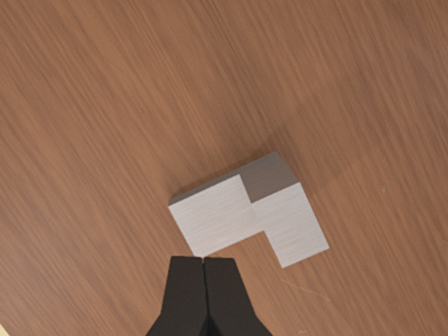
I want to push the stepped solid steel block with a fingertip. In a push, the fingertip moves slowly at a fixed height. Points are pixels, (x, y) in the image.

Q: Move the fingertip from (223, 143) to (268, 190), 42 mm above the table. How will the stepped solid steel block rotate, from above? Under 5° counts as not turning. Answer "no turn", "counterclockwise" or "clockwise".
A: clockwise
